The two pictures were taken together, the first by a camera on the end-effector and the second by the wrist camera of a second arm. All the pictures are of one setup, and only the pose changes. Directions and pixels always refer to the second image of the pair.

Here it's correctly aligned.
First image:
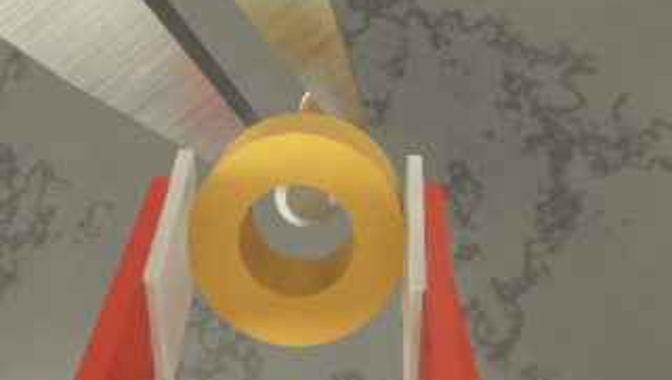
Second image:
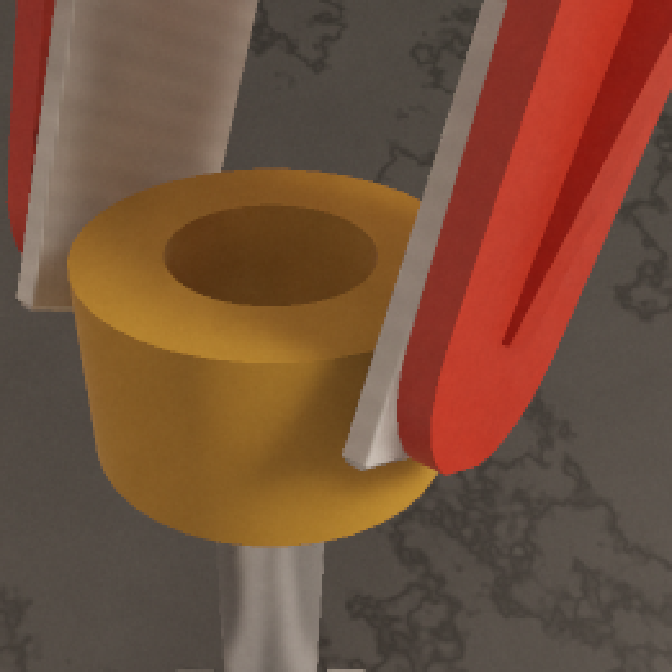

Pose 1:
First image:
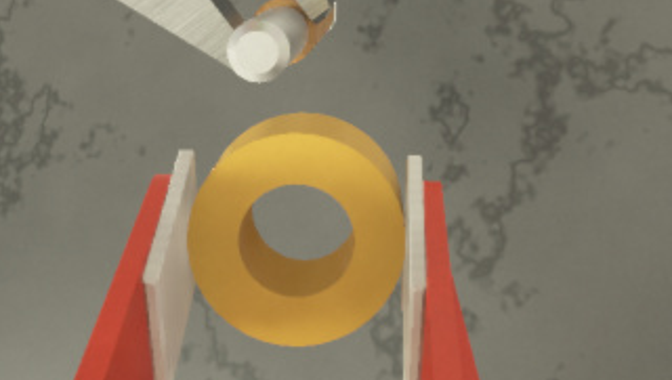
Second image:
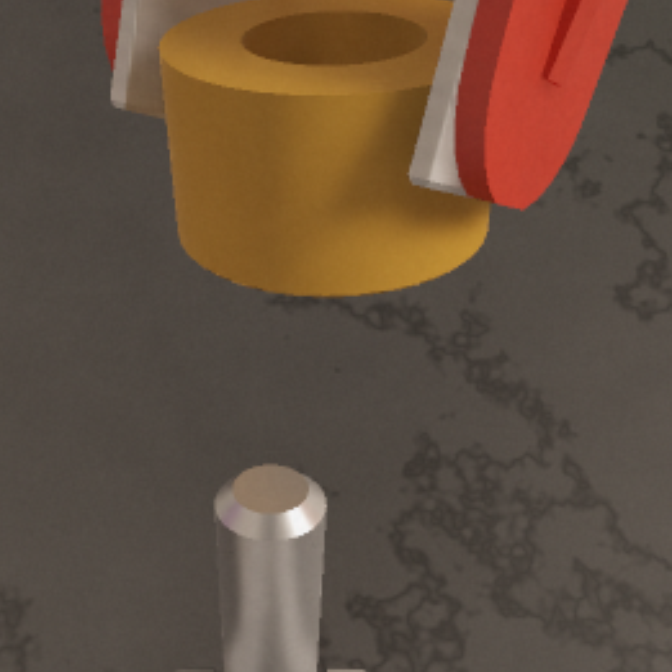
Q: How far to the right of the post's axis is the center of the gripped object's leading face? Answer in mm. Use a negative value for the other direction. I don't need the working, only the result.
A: 4

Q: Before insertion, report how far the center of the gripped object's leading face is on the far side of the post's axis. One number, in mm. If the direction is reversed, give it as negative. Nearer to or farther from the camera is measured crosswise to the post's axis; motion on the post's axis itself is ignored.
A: 21
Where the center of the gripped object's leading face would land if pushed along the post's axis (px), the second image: (325, 350)
